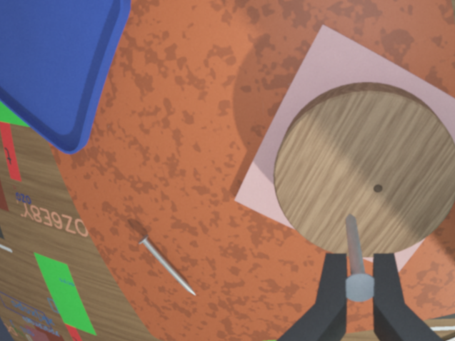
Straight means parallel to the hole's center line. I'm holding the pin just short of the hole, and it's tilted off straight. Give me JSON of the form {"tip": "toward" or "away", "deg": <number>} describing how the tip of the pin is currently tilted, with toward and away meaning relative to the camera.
{"tip": "away", "deg": 10}
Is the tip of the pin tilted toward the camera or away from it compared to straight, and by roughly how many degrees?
Away from the camera, 10°
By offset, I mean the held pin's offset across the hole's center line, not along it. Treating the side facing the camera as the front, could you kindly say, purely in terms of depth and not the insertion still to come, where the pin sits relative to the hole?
In front of it
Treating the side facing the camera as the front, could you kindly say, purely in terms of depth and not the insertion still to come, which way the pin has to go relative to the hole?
Toward the back
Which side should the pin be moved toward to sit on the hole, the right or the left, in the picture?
right
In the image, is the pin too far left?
Yes
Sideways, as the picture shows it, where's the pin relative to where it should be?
Too far left
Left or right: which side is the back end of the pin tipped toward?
Right
